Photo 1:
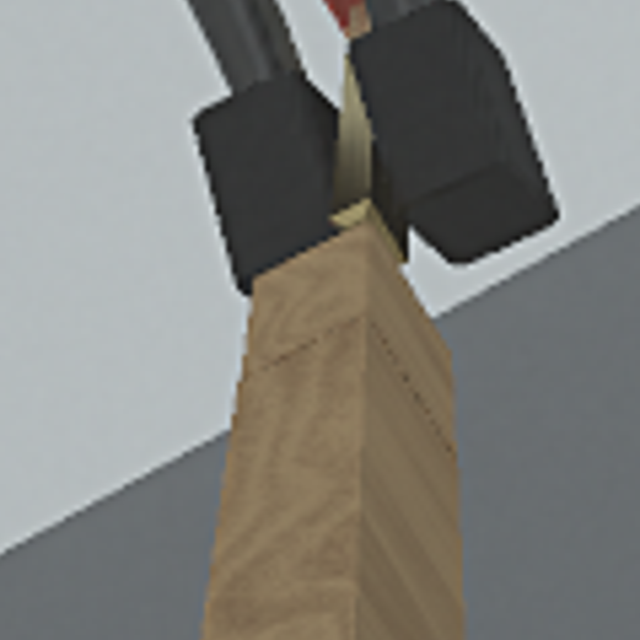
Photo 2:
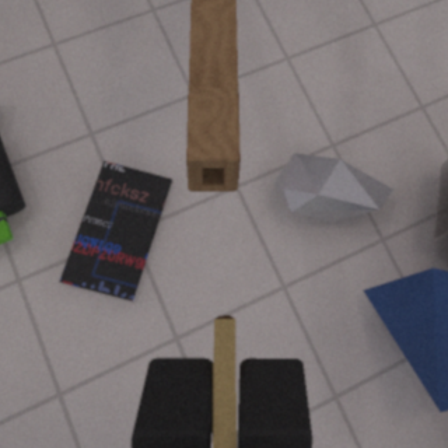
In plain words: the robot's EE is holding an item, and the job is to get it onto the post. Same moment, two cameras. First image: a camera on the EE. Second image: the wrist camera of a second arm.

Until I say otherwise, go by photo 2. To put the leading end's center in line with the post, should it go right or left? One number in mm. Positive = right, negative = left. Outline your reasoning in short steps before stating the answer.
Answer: Leading end at (213,176), post at (224,319)
Gap along the axis ≈ 22.6 mm
Pushed straight on, it lands at (212,311)
Its miss has a component of 12.3 px left
Scale that way ≈ 6.65 px/mm
Offset = 12.3 / 6.65 = 1.8 mm
So: 1.8
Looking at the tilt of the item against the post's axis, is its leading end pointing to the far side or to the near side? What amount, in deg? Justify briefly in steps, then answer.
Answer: Leading end at (213,176)
30 mm back along its center line: (213,37)
If it were straight, that would be at (214,37)
The difference has a component of 0.3 px to the far side
At about 3.49 px/mm, that's 0.3 / 3.49 = 0.1 mm
Its rear end leans asin(0.1 / 30) = 0° that way
So: 0°
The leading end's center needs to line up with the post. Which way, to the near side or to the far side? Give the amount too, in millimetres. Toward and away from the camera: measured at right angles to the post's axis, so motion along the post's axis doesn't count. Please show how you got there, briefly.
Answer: Photo 2: leading end at (213,176), post at (224,319)
Photo 1: leading end at (353,319), post at (368,245)
Let g be the gap along the axis, d the offset away from photo 2's camera, and s the offset to the right in photo 2
s ≈ -1.9 mm
In photo 2 it looks 22.9 mm out along the axis: 0.96 g - 0.28 d = 22.9
In photo 1 it looks 4.7 mm out along the axis: 0.4 g + 0.78 d + 0.48 s = 4.7
Solving: g = 22.6 mm, d = -4.4 mm
So: 4.4 mm to the far side
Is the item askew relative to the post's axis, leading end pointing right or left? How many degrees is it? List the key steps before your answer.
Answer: Leading end at (213,176)
30 mm back along its center line: (213,37)
If it were straight, that would be at (214,37)
The difference has a component of 1.1 px left
At about 5.33 px/mm, that's 1.1 / 5.33 = 0.2 mm
Its rear end leans asin(0.2 / 30) = 0° that way
So: 0°
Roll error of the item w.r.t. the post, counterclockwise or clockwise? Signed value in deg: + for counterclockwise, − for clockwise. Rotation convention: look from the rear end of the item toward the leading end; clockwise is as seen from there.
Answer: 0
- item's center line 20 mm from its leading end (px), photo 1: (346,473)
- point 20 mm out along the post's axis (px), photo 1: (361,368)
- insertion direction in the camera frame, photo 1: [-0.05, -0.31, 0.95]
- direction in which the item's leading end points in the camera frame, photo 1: [-0.06, -0.31, 0.95]
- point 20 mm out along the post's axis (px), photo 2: (224,202)
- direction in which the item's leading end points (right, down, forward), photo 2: [0.06, 0.86, -0.51]
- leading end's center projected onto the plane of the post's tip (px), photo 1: (362,184)
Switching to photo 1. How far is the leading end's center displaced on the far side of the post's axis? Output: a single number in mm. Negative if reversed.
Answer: -4.7
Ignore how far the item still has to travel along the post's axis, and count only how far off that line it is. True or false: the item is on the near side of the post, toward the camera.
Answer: True
